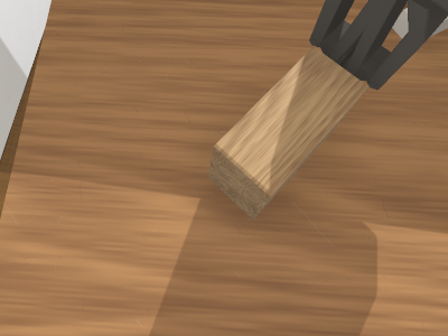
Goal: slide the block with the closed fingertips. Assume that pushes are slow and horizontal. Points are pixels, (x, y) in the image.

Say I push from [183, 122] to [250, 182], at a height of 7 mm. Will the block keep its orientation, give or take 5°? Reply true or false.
false
